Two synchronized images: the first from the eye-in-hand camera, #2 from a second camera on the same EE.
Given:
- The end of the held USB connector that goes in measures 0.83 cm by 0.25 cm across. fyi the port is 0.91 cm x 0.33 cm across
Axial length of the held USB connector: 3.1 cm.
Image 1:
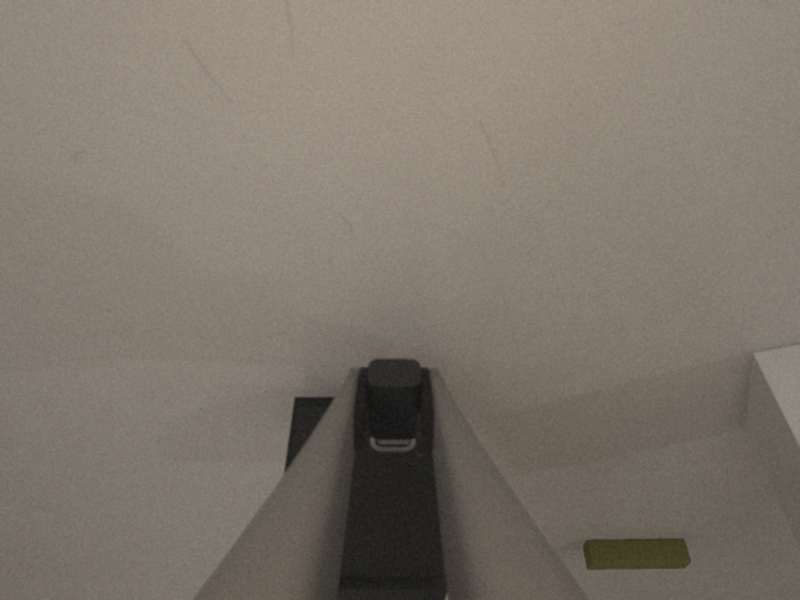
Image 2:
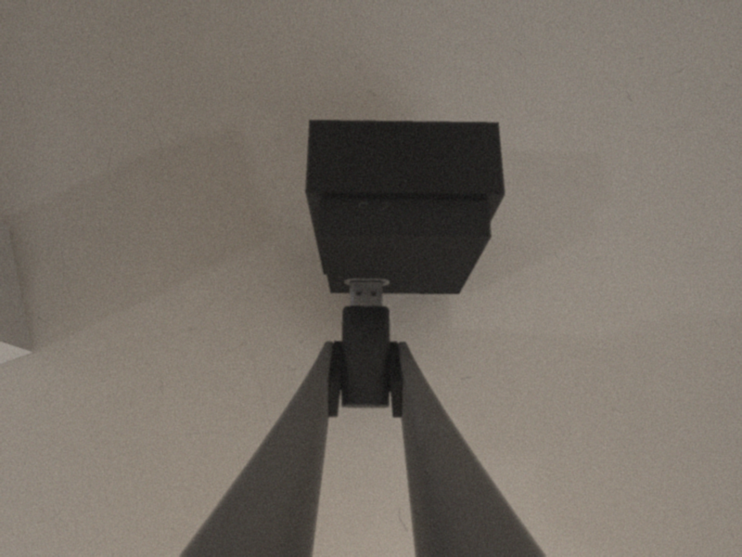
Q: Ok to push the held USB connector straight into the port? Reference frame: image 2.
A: Yes. It's lined up and straight, so push it straight in.
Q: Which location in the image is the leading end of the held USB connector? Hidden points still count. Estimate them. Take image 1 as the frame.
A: [393, 440]
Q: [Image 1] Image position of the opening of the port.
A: [392, 441]
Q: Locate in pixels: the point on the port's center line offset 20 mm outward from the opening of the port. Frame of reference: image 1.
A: [393, 399]
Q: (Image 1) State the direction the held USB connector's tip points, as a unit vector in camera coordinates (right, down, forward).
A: [-0.01, 0.66, 0.75]
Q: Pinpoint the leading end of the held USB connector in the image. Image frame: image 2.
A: [366, 282]
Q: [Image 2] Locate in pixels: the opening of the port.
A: [367, 282]
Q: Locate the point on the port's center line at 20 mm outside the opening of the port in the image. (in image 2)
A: [366, 360]
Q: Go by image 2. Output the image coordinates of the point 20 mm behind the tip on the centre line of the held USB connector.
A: [365, 361]
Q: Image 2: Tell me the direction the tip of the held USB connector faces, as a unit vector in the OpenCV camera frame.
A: [0.00, -0.94, 0.33]
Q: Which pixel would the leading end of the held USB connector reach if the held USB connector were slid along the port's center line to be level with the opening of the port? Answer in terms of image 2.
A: [366, 282]
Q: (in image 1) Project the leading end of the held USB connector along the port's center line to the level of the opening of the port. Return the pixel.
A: [393, 440]
